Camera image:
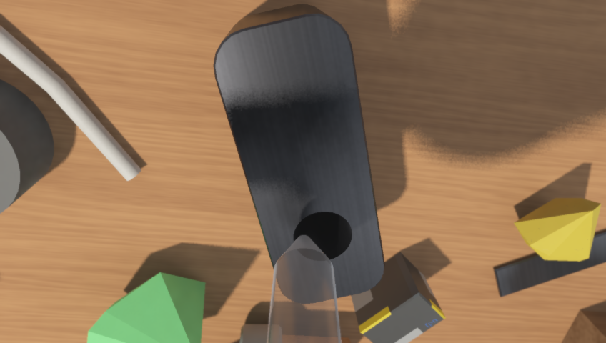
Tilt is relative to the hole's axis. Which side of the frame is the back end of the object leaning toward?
Left
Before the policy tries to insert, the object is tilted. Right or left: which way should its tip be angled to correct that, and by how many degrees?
Left, 4 degrees
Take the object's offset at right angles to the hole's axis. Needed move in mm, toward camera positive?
-2 mm
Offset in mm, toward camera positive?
2 mm
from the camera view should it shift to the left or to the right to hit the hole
to the right
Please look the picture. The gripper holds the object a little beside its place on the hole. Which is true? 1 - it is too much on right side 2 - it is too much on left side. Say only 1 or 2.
2
